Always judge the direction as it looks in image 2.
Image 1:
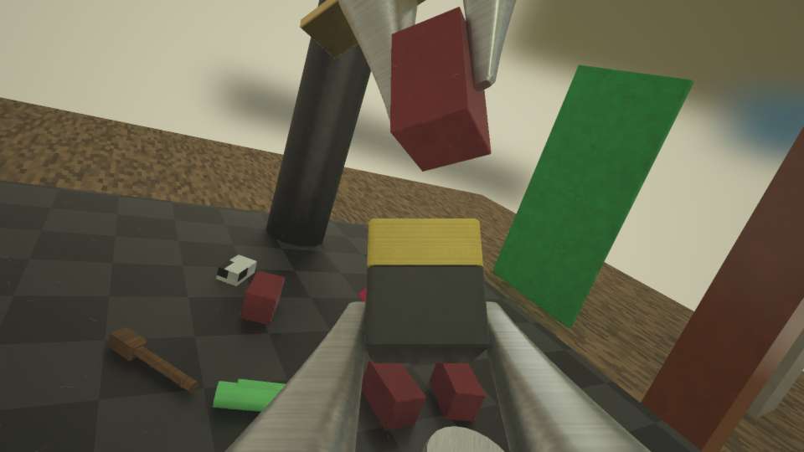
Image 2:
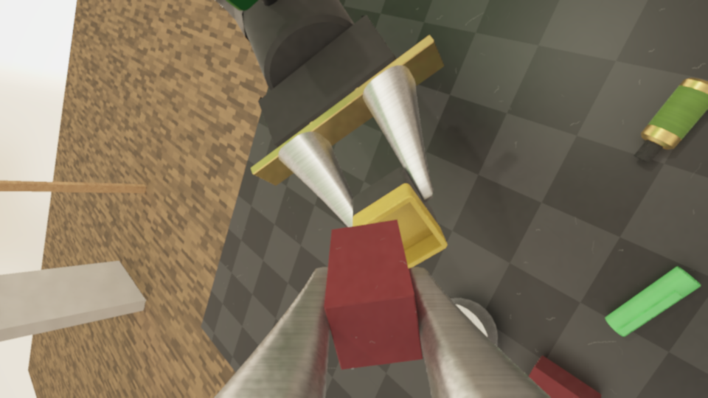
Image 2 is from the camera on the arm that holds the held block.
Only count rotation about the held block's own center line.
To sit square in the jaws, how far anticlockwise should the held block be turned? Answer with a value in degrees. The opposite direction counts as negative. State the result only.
-10

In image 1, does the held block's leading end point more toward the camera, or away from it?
toward
